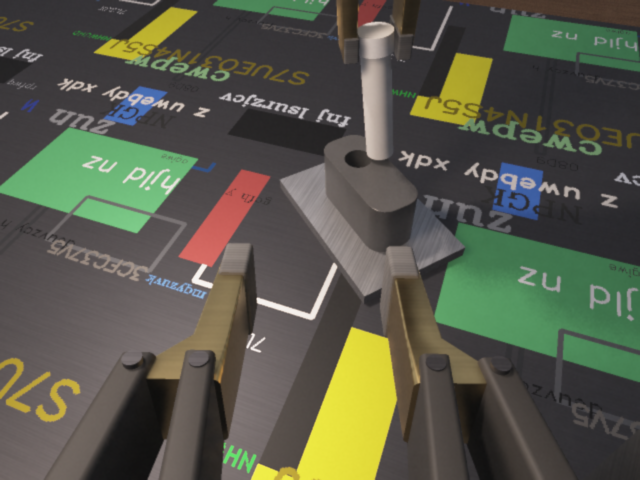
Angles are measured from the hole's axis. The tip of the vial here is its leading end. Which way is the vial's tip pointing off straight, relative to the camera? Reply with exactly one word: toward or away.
toward

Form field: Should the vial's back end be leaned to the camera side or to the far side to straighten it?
The back end should be leaned 2° to the camera side.

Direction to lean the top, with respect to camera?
Toward the camera.

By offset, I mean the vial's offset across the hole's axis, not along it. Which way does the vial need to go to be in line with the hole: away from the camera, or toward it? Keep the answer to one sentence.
It needs to go toward the camera.

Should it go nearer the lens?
Yes

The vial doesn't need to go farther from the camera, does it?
No, it doesn't.

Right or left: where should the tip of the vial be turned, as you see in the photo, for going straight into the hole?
left

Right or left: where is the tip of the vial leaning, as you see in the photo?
right

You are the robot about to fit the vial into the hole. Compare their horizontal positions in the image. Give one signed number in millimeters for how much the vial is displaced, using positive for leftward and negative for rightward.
-14.8 mm
